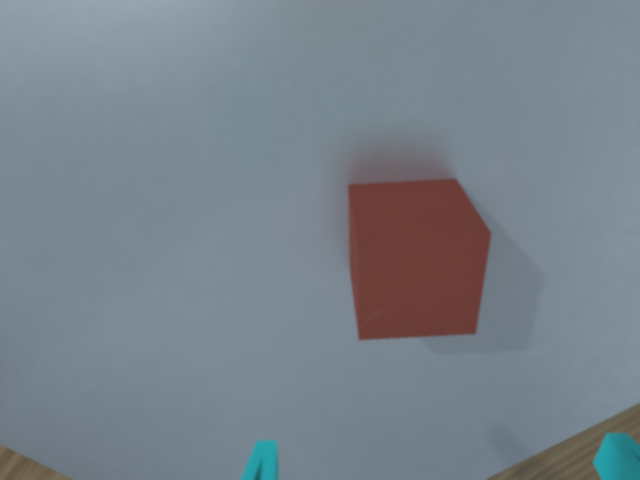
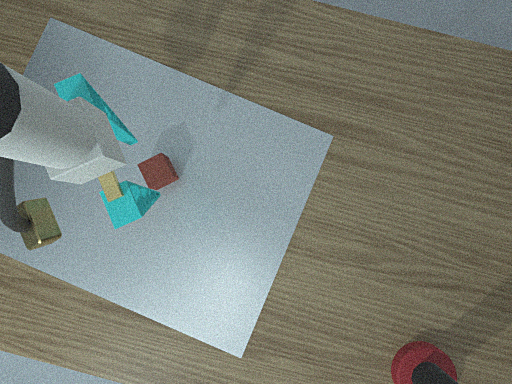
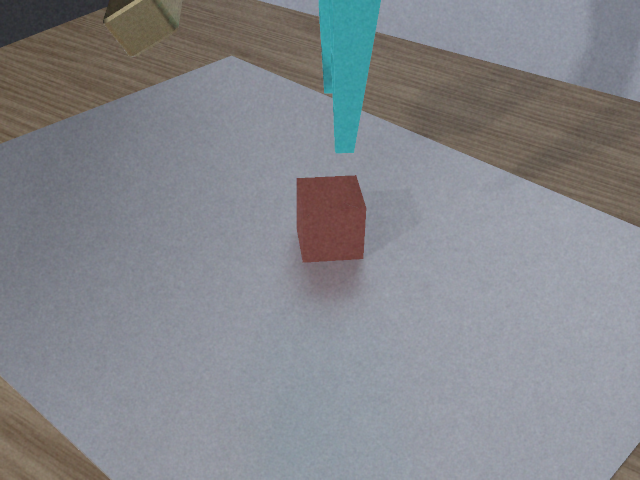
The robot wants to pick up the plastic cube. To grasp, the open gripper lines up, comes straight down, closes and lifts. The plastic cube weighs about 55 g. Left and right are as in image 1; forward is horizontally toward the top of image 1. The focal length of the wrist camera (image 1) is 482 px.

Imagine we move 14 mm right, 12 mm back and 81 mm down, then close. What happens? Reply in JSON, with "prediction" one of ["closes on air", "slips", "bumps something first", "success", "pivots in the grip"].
{"prediction": "success"}
